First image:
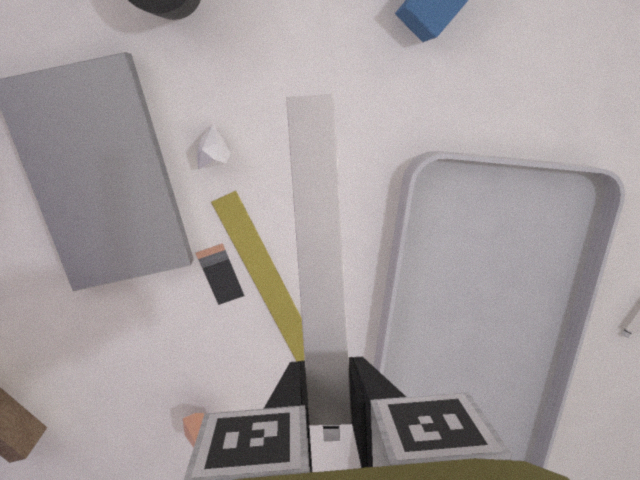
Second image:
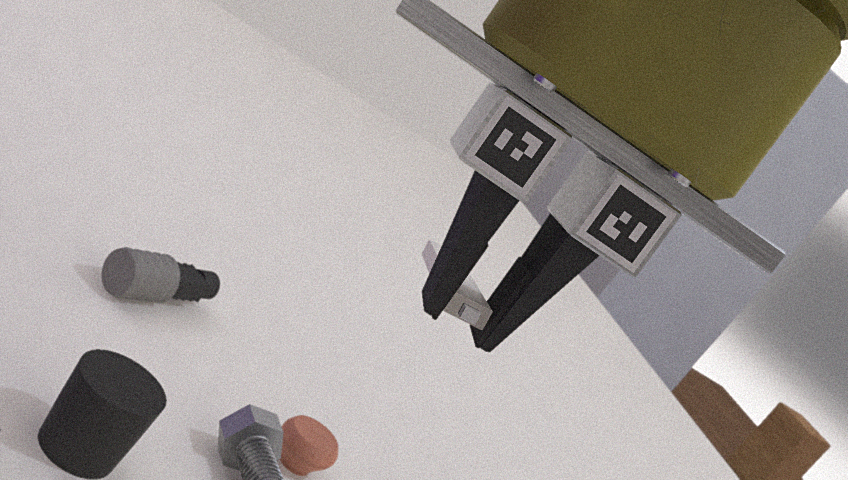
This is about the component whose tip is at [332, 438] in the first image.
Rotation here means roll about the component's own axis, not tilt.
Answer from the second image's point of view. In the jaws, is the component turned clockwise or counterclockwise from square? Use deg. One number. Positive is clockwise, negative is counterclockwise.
-6.5
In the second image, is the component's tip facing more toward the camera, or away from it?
Toward
